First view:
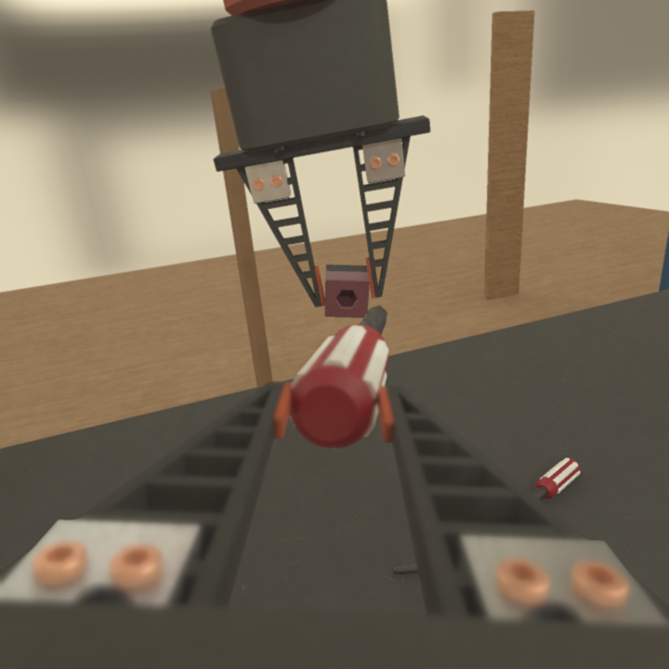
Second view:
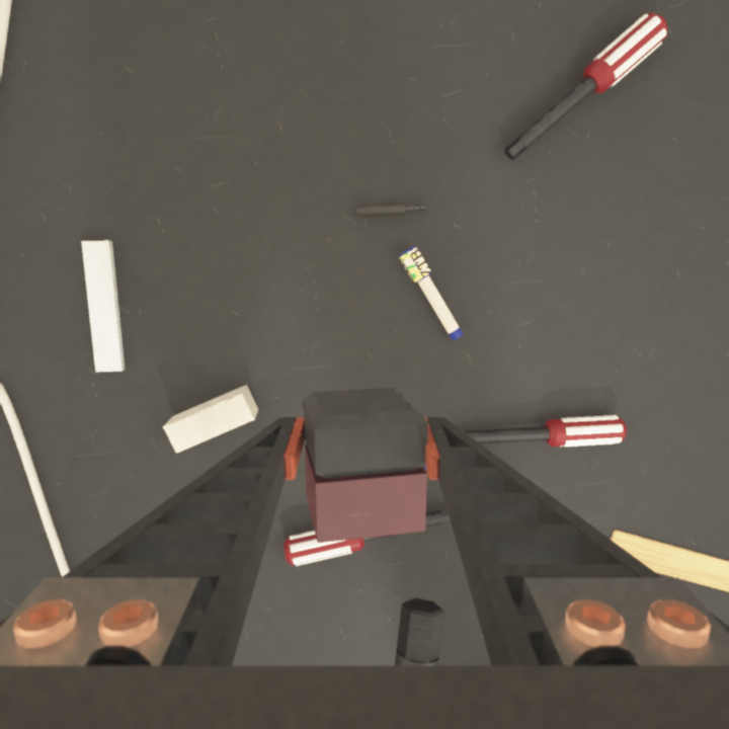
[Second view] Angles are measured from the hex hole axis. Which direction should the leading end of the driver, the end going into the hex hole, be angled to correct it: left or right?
left

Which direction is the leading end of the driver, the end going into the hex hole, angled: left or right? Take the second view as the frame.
right

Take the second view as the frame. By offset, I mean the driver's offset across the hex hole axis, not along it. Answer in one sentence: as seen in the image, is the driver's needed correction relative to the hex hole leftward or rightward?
Its needed correction is leftward.

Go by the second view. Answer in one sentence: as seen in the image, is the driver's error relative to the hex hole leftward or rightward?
Its error is rightward.

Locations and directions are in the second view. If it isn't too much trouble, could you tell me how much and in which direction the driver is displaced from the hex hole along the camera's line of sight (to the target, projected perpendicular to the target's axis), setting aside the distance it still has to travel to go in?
1.4 mm away from the camera

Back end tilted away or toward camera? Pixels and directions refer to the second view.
toward

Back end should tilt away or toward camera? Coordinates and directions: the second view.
away
